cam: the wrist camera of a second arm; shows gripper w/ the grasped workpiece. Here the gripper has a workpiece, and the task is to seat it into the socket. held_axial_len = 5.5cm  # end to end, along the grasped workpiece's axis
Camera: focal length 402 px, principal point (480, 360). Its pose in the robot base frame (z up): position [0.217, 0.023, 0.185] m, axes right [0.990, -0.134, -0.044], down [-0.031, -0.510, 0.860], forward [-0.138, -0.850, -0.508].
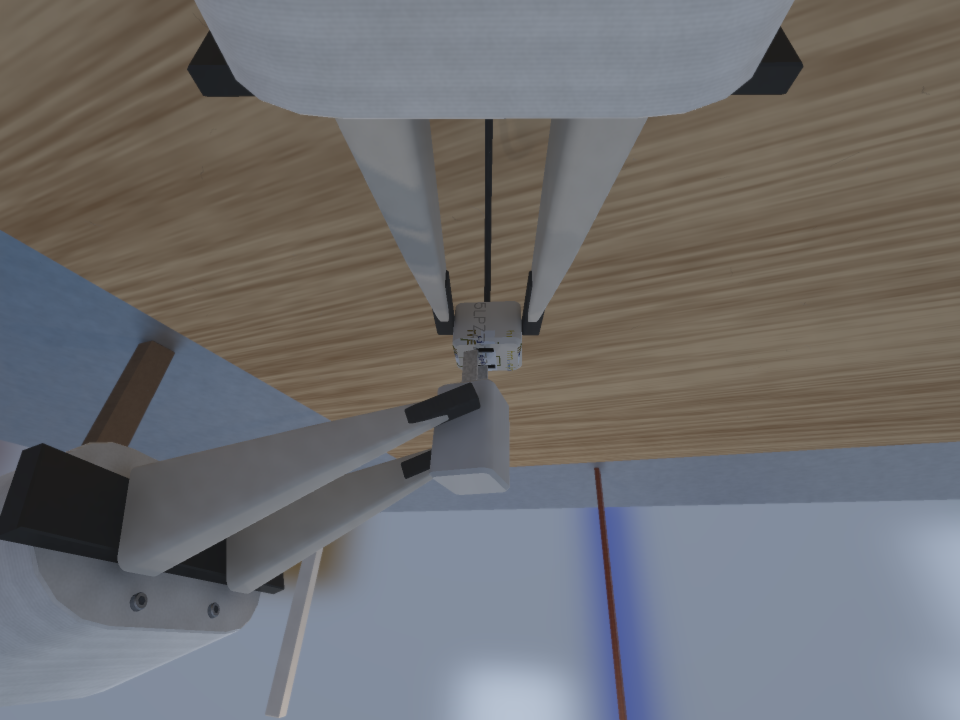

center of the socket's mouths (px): (485, 358)
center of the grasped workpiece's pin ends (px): (476, 358)
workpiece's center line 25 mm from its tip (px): (474, 410)
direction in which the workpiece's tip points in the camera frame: [0.03, -0.84, 0.55]
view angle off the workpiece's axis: 57°
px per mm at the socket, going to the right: 2.2
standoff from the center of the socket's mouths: 2.4 mm
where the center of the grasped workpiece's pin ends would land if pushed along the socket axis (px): (476, 354)
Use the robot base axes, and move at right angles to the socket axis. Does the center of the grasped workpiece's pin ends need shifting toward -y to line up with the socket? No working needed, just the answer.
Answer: yes
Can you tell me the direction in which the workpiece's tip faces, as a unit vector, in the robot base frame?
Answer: [-0.02, -0.04, -1.00]
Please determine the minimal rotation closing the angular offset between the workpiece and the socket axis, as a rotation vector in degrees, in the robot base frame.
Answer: [-2, 0, 0]
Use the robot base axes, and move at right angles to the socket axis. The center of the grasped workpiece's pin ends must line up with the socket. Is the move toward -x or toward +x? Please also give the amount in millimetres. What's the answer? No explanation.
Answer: +x, 3.7 mm
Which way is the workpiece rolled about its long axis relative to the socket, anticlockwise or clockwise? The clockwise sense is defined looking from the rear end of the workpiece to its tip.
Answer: anticlockwise
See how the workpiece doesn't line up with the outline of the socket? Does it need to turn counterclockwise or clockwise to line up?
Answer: clockwise
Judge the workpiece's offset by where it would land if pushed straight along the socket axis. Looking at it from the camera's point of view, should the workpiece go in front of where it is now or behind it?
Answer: behind
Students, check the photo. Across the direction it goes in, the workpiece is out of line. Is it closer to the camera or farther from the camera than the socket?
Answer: Closer
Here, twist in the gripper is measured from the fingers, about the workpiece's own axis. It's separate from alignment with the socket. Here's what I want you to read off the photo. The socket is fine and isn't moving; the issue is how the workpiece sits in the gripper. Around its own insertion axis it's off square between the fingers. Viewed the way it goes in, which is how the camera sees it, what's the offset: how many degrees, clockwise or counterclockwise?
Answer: 13 degrees counterclockwise
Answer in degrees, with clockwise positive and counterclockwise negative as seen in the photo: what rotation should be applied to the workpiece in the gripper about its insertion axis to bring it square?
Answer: +13°
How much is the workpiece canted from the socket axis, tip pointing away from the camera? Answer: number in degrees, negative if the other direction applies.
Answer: -2
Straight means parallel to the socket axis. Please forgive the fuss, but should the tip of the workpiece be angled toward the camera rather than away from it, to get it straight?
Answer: No
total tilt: 2°
